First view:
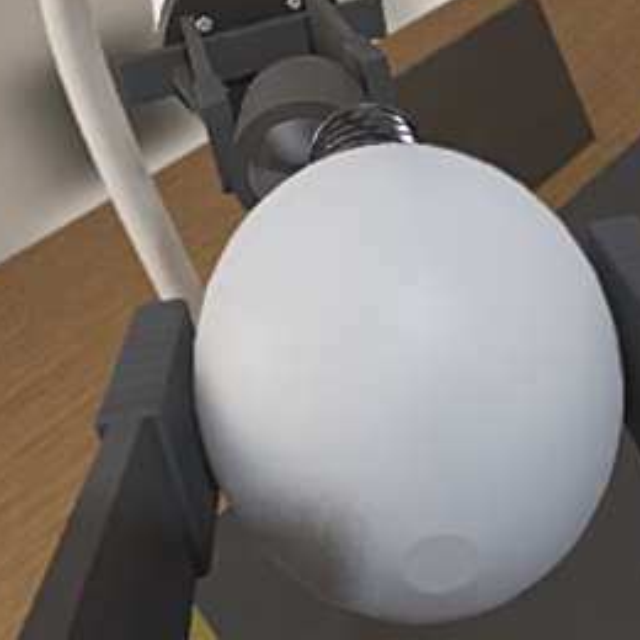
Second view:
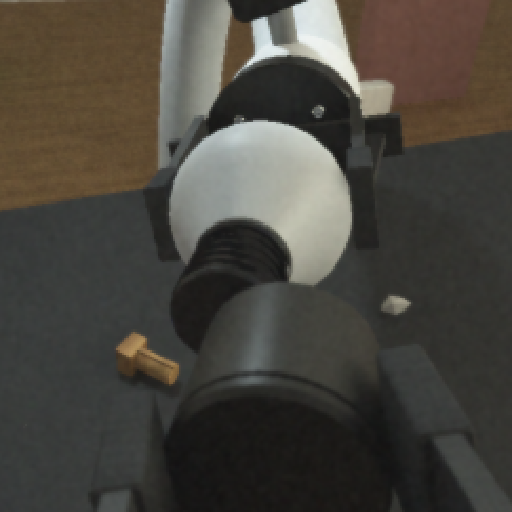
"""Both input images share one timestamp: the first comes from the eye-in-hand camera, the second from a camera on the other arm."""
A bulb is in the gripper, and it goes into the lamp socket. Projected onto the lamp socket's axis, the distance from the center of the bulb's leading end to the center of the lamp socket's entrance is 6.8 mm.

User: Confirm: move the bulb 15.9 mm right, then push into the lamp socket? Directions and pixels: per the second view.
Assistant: Yes. It's already straight, so go ahead.
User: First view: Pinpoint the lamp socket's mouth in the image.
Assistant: [305, 170]
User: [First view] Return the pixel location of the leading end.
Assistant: [365, 152]
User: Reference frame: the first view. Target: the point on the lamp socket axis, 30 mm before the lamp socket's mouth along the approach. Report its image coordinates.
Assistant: [305, 249]
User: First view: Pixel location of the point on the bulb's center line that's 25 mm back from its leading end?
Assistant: [376, 214]
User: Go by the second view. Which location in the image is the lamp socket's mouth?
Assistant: [290, 359]
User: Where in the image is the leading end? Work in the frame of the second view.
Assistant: [223, 319]
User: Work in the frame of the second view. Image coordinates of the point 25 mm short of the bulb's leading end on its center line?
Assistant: [241, 263]
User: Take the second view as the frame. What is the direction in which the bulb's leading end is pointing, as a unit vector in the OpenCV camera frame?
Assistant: [-0.20, 0.34, -0.92]
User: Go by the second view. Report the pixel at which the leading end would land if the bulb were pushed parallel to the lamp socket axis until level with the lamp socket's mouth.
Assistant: [216, 337]
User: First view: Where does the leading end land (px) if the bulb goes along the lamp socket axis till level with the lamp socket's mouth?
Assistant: [363, 137]
